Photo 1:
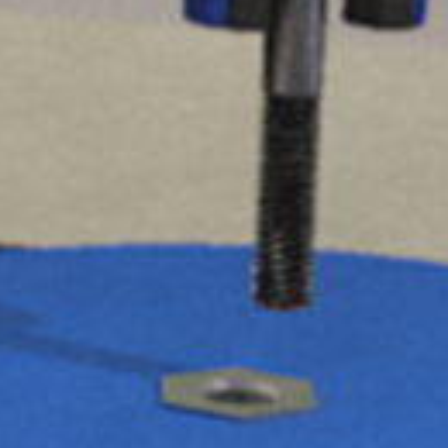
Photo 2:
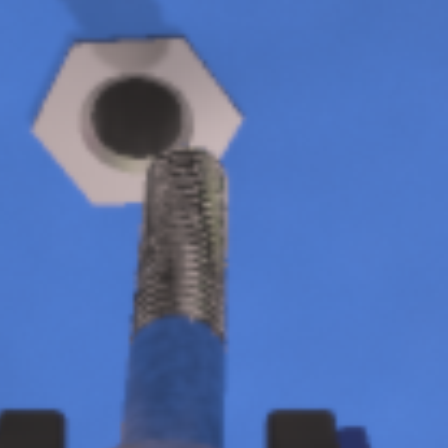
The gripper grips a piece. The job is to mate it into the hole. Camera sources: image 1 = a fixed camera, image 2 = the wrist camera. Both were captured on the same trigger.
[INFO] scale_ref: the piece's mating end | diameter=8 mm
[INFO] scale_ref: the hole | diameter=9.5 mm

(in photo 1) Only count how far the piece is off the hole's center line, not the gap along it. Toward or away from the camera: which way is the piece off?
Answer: Away from the camera
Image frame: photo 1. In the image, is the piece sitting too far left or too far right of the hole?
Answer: Right
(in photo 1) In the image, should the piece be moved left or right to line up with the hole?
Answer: Left
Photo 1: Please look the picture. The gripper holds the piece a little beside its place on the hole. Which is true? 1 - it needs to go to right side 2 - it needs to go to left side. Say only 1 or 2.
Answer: 2
